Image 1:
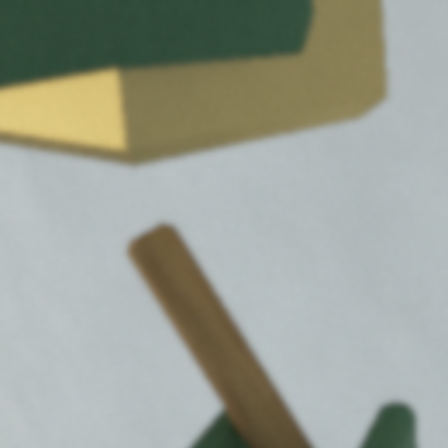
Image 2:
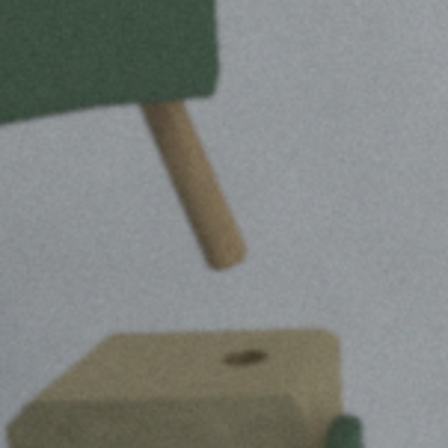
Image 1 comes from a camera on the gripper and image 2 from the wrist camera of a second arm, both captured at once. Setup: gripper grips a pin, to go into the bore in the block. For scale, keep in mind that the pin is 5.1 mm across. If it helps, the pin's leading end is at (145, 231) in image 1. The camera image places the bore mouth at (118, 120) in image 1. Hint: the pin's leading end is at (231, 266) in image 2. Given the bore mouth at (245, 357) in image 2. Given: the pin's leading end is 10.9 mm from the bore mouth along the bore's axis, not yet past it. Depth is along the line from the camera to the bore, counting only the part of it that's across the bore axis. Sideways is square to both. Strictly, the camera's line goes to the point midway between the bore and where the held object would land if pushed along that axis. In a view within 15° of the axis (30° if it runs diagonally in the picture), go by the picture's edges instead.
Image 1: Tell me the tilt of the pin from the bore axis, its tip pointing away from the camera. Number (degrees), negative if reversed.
13

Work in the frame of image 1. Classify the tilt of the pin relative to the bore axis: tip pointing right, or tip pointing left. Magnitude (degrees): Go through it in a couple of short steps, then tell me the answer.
Tip at (145, 231)
20 mm back along its center line: (255, 404)
If it were straight, that would be at (165, 425)
The difference has a component of 89.4 px right
At about 10.91 px/mm, that's 89.4 / 10.91 = 8.2 mm
Its rear end leans asin(8.2 / 20) = 24° that way, so its tip points left
So: 24° left

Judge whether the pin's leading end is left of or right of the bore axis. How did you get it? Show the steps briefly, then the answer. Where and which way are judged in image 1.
Tip at (145, 231), bore at (118, 120)
Gap along the axis ≈ 10.9 mm
Pushed straight in, it lands at (134, 119)
Its miss has a component of 15.7 px right
Scale that way ≈ 11.7 px/mm
Offset = 15.7 / 11.7 = 1.3 mm
So: Right
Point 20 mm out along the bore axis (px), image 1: (139, 322)
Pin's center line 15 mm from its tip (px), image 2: (181, 150)
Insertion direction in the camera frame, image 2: [0.03, 0.99, 0.14]
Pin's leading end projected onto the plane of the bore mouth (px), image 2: (237, 355)
